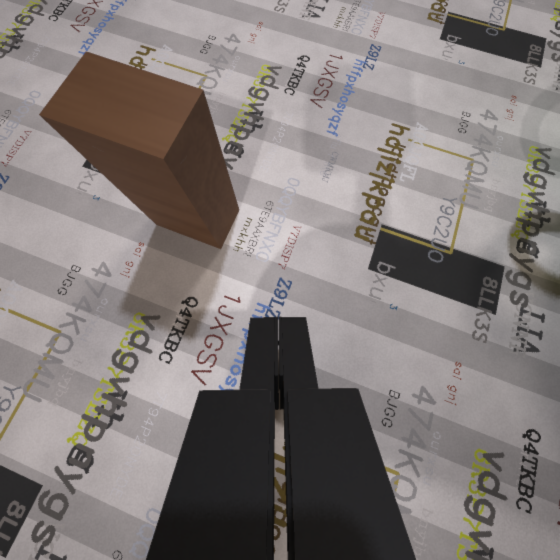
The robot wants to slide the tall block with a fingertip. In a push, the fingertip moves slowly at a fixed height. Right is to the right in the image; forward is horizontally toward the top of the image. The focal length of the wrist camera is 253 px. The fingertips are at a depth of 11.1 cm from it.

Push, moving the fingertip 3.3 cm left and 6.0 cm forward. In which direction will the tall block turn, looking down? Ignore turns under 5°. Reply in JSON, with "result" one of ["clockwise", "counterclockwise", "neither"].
{"result": "counterclockwise"}

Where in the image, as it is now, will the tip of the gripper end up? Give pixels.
[211, 208]

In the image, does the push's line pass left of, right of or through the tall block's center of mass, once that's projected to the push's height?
Right of it
